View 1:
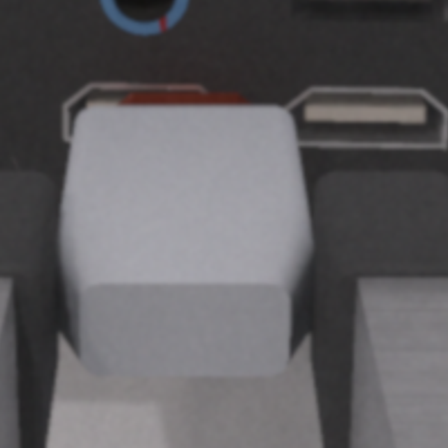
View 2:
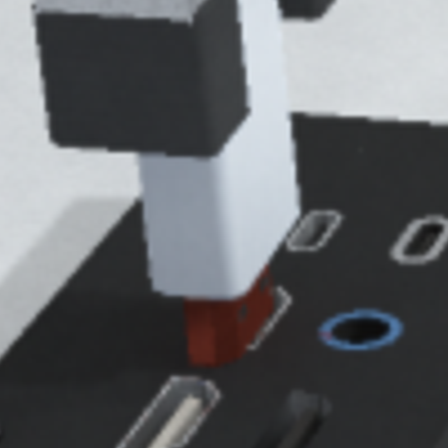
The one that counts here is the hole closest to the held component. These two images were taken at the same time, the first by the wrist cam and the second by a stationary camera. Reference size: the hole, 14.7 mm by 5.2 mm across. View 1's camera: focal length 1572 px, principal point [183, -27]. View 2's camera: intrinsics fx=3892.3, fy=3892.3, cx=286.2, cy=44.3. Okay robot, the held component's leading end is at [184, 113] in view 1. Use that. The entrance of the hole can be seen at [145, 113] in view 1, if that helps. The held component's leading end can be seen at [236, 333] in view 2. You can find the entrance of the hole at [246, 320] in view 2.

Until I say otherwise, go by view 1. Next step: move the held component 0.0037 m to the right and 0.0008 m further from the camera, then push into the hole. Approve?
No. That move goes the wrong way. Swing the held component's tail end 2 deg to the left, pivoting on its leading end. Shift the held component 0.0037 m to the left and 0.0008 m further from the camera. Then slide it straight in.
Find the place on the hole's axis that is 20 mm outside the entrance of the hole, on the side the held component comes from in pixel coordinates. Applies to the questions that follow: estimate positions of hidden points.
[129, 210]
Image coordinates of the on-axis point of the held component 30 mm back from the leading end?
[184, 270]
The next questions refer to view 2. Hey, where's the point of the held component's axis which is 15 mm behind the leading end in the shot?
[221, 199]
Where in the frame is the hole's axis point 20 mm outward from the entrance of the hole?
[230, 138]
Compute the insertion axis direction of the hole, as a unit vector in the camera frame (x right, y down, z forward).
[0.08, 0.92, 0.39]
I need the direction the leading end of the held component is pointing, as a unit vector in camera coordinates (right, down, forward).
[0.09, 0.90, 0.42]
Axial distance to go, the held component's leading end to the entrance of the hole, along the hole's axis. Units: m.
0.0004 m
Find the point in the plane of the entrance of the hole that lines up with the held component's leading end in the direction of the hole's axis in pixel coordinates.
[236, 337]
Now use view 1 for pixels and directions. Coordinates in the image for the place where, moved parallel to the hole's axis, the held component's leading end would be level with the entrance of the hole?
[184, 111]
